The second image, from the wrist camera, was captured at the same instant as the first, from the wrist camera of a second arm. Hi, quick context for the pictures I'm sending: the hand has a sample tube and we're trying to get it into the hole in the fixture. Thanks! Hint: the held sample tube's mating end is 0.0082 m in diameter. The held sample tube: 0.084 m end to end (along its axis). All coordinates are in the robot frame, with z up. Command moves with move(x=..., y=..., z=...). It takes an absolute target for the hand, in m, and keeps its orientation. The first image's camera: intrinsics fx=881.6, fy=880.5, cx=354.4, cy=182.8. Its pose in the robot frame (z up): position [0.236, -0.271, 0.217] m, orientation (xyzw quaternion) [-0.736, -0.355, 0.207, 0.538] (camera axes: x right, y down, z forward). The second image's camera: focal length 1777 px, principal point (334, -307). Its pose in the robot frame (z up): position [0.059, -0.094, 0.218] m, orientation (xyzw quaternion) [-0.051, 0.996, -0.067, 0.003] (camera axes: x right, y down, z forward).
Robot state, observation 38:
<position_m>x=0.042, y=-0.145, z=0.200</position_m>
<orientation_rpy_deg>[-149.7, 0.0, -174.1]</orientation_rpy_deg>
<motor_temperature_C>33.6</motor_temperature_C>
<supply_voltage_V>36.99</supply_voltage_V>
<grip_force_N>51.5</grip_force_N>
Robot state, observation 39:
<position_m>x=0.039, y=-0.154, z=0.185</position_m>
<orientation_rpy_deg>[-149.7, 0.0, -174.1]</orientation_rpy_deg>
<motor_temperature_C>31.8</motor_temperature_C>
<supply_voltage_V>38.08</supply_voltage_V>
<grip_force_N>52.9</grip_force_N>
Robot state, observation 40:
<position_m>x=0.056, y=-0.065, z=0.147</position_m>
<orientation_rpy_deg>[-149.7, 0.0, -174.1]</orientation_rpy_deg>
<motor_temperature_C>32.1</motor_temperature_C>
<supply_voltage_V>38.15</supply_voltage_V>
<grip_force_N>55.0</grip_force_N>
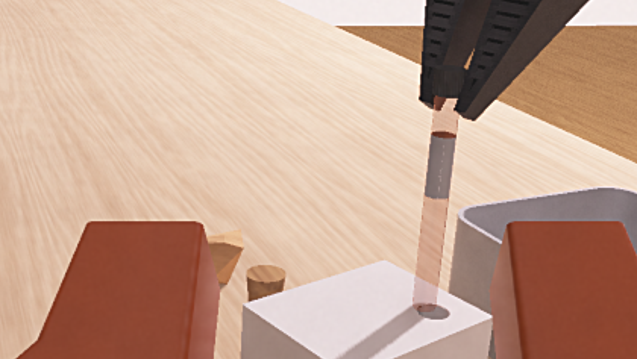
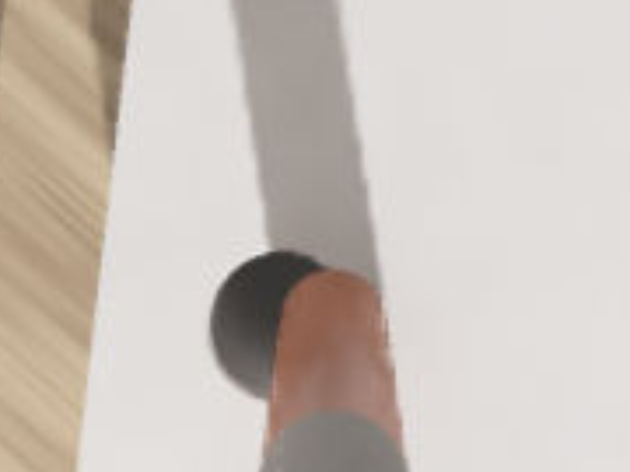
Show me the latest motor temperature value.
32.1 C

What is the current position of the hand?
x=0.056, y=-0.065, z=0.147

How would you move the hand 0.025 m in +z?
move(x=0.056, y=-0.065, z=0.172)

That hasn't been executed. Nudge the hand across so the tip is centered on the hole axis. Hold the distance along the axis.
move(x=0.060, y=-0.064, z=0.147)

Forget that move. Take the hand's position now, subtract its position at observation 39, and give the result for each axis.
x=0.017, y=0.089, z=-0.038
